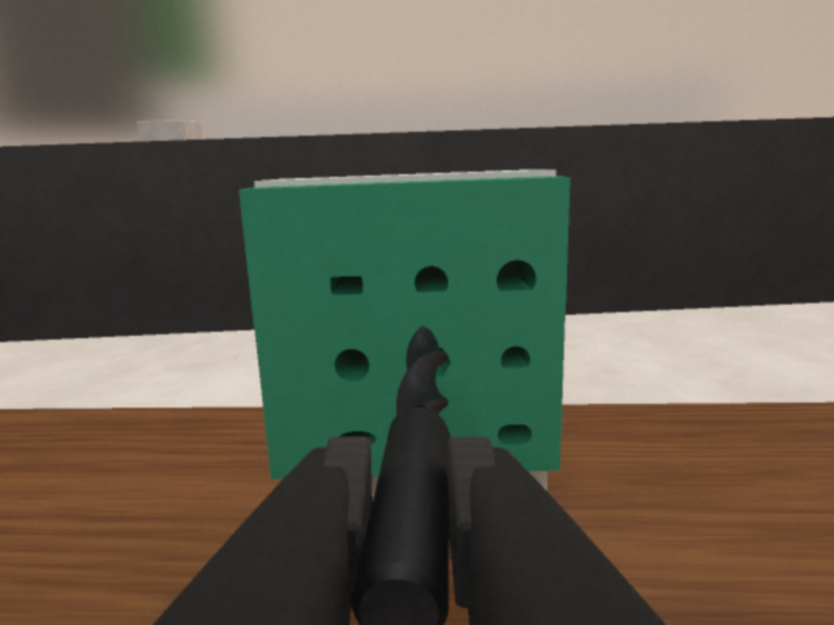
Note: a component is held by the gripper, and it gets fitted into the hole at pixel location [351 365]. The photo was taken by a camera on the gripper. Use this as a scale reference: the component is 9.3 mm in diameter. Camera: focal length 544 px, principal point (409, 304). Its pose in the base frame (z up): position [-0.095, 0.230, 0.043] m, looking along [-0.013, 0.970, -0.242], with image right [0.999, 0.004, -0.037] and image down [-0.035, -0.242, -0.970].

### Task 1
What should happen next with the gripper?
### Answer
Swing the component's rear end 4° right, pivoting on its leading end. Shift the component 0.019 m left and 0.018 m away from the camera. Then guide it straight in.
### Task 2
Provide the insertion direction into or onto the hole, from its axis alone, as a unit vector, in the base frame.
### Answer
[0.00, 1.00, 0.00]
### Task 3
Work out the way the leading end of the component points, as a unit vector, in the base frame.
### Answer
[0.07, 1.00, 0.00]
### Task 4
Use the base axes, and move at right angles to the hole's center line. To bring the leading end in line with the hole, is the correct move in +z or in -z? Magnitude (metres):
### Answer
0.015 m -z
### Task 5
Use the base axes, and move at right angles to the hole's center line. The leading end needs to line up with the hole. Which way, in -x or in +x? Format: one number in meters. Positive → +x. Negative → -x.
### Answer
-0.022
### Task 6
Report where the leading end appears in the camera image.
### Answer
(428, 343)
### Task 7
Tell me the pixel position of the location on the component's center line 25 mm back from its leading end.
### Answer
(424, 386)
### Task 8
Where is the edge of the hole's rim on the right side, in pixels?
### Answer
(369, 367)
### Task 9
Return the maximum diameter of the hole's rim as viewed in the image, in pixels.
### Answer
35
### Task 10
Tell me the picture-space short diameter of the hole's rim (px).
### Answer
33
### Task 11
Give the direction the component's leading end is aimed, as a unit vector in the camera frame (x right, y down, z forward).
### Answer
[0.07, -0.25, 0.97]
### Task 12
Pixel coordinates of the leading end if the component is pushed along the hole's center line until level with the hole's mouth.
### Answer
(425, 314)
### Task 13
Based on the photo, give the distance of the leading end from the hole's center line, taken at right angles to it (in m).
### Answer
0.026
